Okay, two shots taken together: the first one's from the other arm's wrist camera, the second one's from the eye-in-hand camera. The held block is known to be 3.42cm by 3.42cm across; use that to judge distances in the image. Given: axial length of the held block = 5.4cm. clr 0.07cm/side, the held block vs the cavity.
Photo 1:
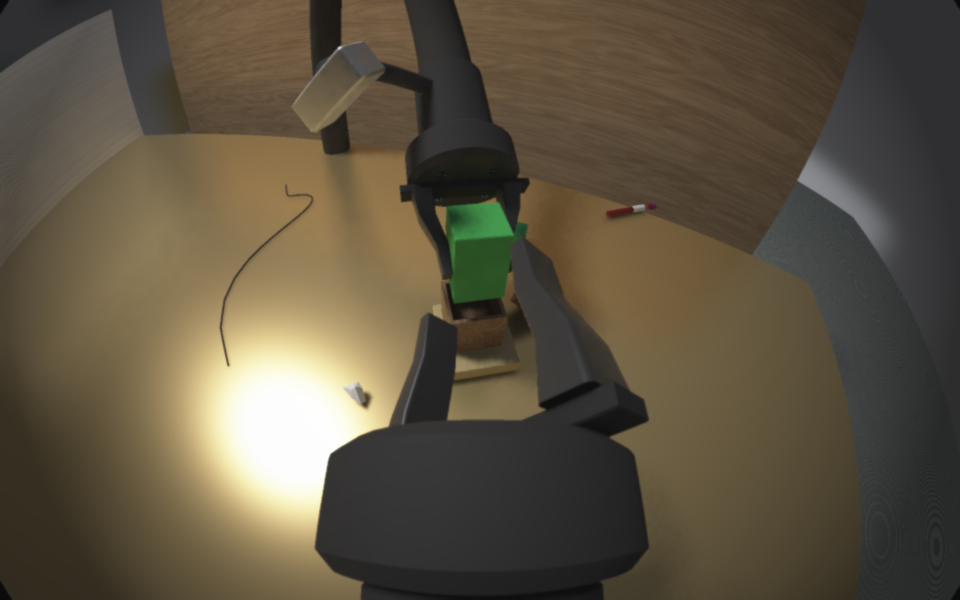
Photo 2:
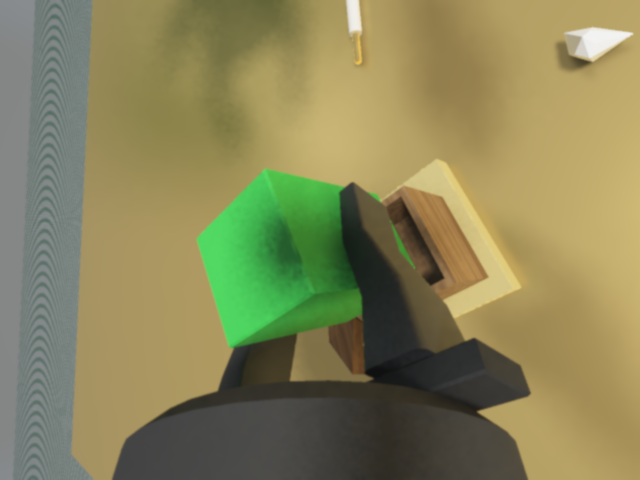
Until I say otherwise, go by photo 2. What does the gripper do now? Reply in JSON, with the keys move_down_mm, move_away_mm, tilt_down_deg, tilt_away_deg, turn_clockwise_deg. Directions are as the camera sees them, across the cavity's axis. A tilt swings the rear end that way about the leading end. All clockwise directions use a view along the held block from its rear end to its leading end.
{"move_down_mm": -0.4, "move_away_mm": 0.1, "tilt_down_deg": 0, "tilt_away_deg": 0, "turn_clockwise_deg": 0}
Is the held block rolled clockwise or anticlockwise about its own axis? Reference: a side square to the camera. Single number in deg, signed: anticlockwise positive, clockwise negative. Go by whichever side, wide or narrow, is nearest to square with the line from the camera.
28
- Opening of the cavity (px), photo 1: (472, 298)
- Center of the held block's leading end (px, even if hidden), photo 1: (474, 282)
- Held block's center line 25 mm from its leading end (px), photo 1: (476, 255)
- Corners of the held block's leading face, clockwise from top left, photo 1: (447, 268), (491, 263), (502, 297), (454, 303)
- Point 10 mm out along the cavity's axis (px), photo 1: (473, 289)
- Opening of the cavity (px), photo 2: (385, 258)
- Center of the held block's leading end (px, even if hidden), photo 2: (362, 259)
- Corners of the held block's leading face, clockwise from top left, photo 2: (315, 243), (377, 196), (419, 280), (348, 319)
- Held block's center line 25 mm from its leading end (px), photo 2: (318, 260)
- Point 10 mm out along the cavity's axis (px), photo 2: (372, 258)
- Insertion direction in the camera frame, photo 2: [0.64, 0.03, 0.77]
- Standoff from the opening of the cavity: 17 mm
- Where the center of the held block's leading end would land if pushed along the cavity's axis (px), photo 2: (385, 259)
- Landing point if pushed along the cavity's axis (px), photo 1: (472, 297)
